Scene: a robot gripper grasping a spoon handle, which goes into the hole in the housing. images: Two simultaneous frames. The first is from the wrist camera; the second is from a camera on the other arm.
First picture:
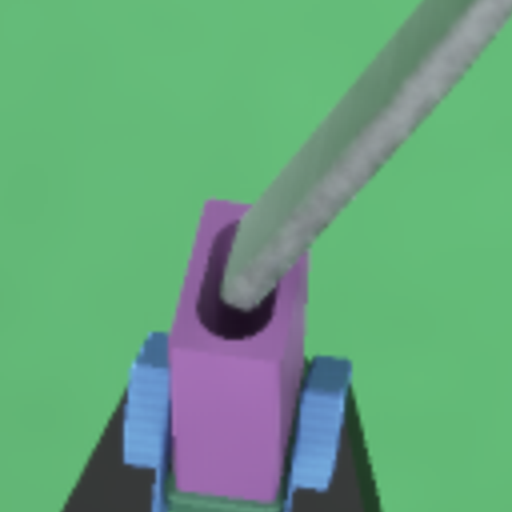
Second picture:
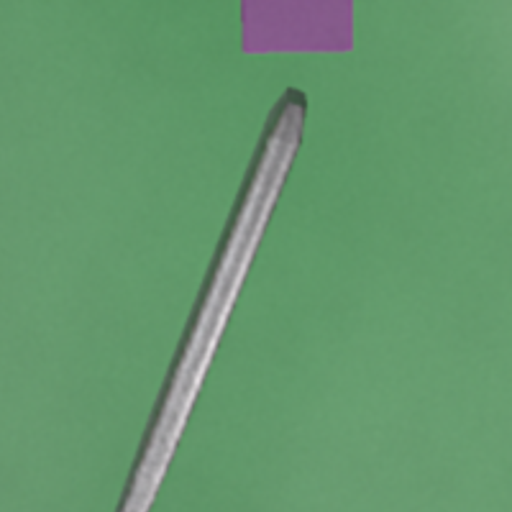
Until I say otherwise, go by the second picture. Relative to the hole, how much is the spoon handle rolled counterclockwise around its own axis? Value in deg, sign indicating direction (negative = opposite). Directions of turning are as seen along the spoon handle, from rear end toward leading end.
0.0
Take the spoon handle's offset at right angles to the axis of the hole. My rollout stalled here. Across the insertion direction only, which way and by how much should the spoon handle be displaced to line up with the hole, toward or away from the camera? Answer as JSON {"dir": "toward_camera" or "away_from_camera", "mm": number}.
{"dir": "away_from_camera", "mm": 4}
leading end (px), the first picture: (236, 276)
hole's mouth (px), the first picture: (242, 278)
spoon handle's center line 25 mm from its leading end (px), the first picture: (327, 170)
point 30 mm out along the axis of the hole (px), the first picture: (244, 121)
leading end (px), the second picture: (296, 97)
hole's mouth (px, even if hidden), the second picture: (297, 31)
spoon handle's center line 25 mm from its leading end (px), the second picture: (227, 271)
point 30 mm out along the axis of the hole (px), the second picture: (300, 251)
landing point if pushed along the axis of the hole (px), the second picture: (295, 39)
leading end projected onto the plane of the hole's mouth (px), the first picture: (236, 310)
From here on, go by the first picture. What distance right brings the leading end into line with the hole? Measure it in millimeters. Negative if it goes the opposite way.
1
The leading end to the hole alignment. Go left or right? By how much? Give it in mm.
right, 1 mm
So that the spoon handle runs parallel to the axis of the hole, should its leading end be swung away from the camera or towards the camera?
towards
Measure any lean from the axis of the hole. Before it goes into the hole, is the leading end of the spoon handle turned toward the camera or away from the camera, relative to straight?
away
